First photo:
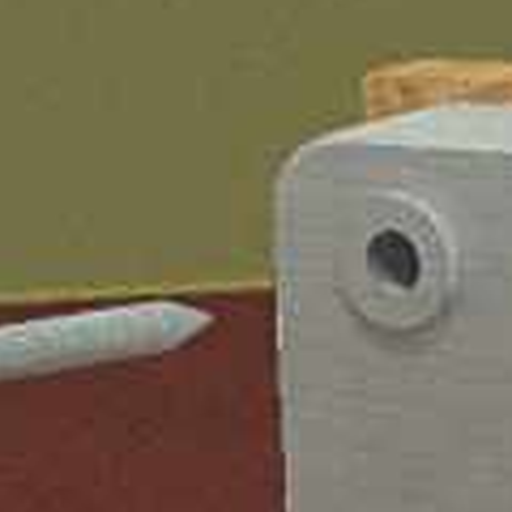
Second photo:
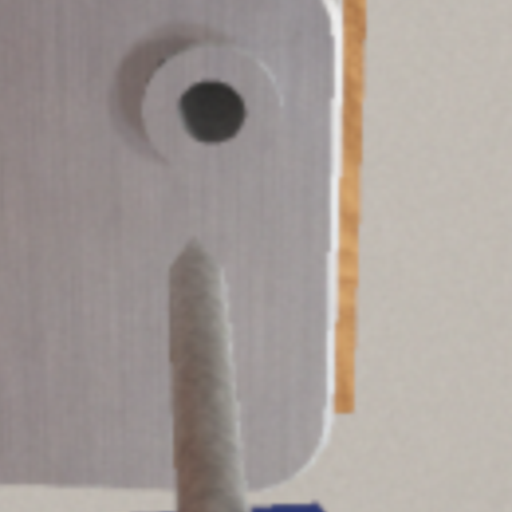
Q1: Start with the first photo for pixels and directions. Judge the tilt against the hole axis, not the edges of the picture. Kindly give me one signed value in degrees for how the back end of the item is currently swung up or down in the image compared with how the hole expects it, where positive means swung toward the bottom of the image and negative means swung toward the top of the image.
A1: -5°
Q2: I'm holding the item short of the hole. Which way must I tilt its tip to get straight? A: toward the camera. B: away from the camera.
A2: A
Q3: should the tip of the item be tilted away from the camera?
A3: no
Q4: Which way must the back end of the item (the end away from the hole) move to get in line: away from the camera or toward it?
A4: Away from the camera
